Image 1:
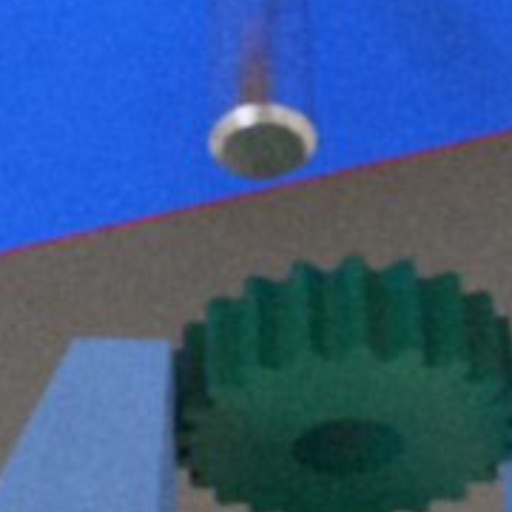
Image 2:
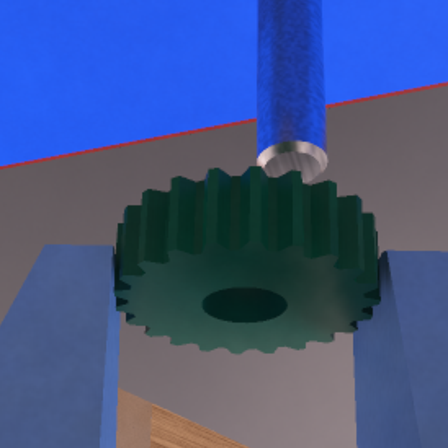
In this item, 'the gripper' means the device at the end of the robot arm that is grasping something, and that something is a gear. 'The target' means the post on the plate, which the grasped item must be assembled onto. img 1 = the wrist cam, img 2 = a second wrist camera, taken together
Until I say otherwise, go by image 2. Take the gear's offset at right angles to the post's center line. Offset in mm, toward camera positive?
7.7 mm

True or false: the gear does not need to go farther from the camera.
False

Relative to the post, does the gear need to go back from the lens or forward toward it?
Back from the lens, 7.7 mm.

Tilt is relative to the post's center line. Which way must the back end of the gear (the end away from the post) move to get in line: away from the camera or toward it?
Toward it

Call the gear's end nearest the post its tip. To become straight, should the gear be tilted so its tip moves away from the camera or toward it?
It should be tilted so its tip moves away from the camera.

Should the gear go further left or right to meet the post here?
right
